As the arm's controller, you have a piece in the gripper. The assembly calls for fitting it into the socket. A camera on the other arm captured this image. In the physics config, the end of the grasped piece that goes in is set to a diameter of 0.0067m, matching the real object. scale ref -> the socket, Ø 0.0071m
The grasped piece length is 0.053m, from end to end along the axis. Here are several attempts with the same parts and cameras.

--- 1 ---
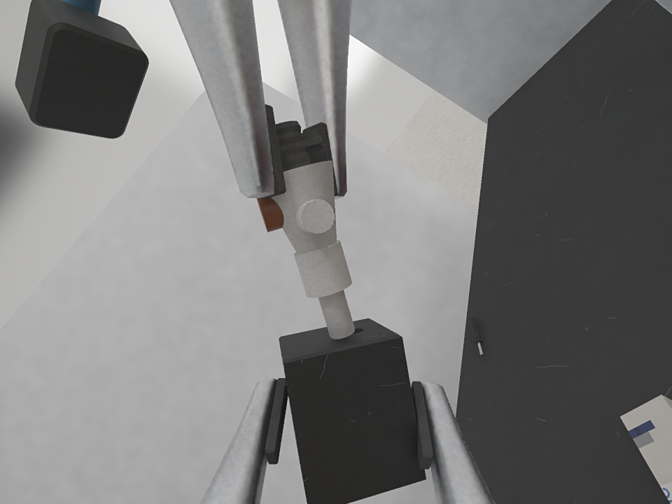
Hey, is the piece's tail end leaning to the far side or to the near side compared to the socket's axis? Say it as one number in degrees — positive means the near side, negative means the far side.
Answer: 8
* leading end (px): (342, 333)

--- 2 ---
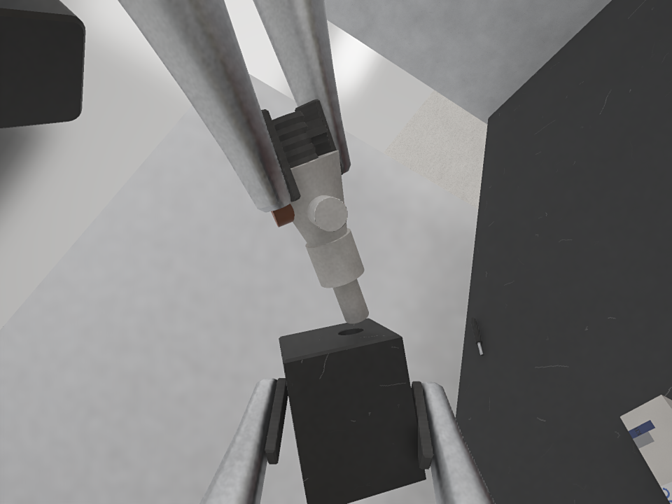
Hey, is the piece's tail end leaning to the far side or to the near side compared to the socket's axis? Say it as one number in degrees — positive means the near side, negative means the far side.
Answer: 16
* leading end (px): (357, 317)

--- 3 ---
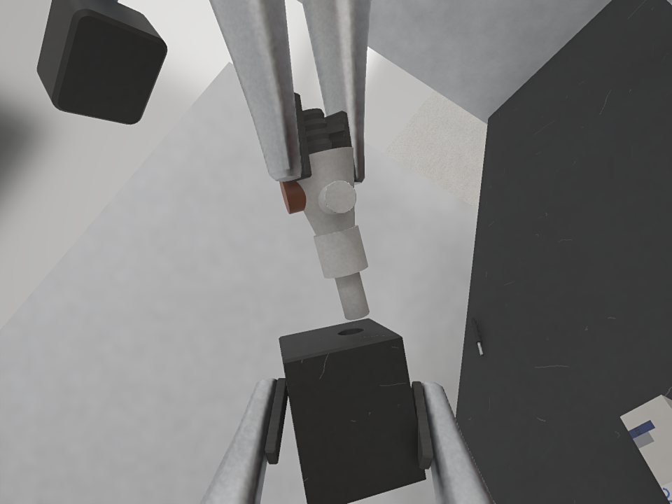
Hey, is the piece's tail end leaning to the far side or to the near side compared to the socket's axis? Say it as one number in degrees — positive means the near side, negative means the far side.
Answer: 7
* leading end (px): (357, 315)
